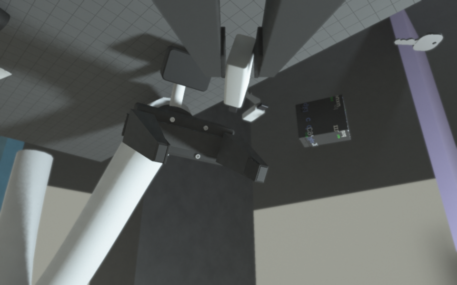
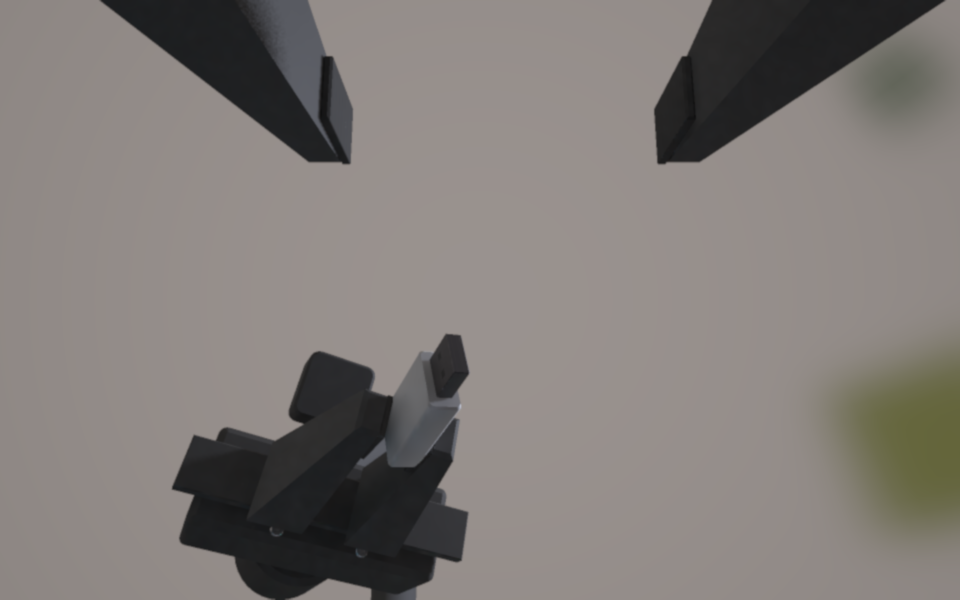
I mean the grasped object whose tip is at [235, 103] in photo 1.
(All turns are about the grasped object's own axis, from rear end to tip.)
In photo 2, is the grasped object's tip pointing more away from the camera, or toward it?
toward
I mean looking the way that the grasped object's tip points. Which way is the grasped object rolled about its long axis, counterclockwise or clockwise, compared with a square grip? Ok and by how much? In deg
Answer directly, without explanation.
16.5 deg clockwise
